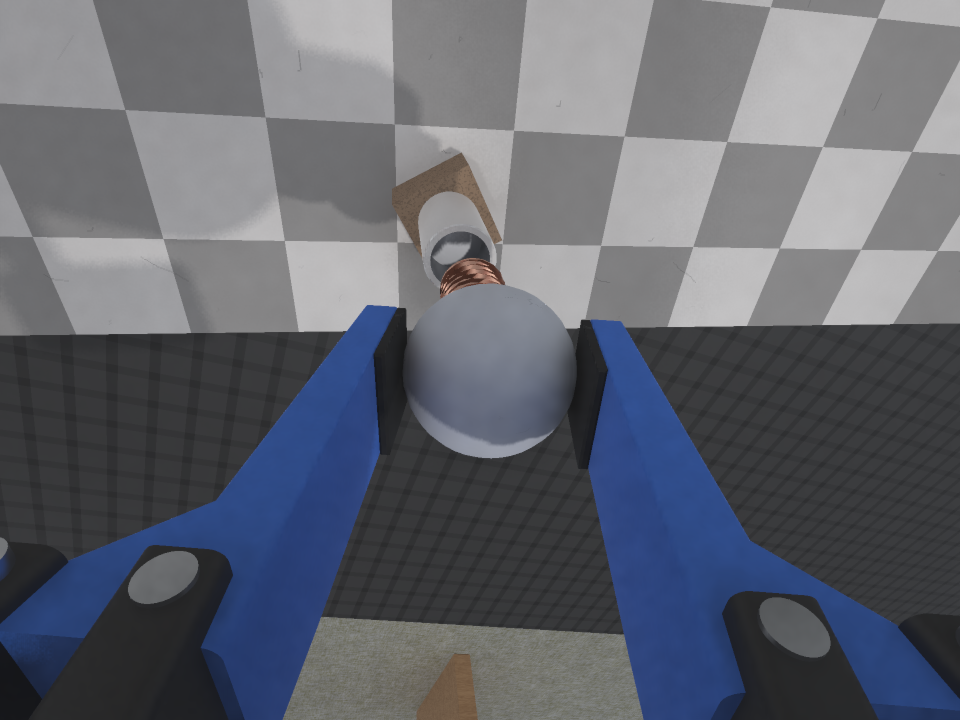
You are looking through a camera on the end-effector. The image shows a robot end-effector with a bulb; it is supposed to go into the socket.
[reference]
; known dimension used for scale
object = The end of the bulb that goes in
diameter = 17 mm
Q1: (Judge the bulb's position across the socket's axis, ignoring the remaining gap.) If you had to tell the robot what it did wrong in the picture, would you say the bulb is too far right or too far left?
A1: I'd say it's too far right.
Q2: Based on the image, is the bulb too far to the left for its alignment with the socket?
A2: No
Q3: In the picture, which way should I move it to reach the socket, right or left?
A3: left
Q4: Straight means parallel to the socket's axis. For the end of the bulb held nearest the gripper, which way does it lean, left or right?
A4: left
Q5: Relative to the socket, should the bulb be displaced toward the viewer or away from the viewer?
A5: Away from the viewer
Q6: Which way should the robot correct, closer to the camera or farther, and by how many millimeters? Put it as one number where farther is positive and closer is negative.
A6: +3 mm
